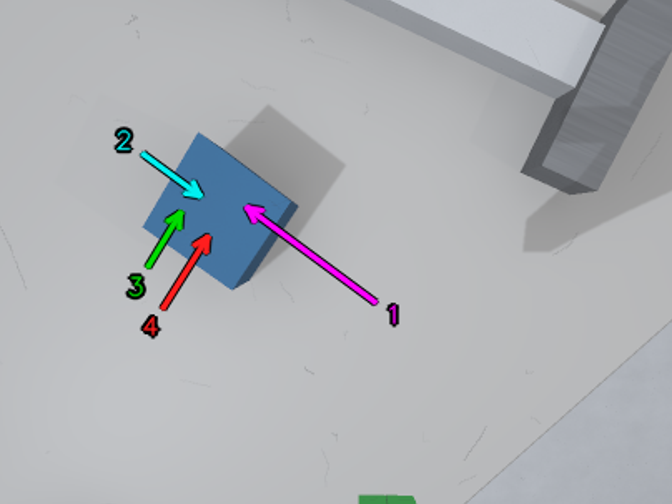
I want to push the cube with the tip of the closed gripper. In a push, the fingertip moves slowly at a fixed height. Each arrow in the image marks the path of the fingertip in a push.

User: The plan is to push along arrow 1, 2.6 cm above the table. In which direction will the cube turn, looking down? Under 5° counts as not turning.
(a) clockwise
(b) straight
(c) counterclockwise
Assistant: c
